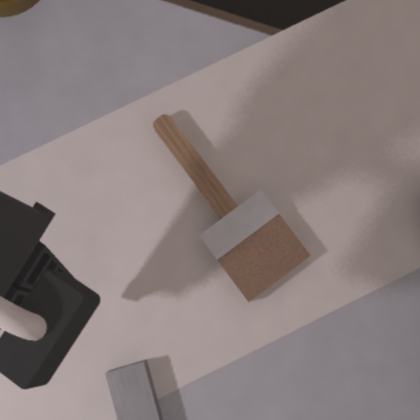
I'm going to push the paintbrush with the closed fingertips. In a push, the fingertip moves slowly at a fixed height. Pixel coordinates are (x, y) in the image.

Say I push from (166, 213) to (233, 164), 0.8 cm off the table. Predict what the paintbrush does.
It slides, and turns clockwise by about 30° (seen from above).
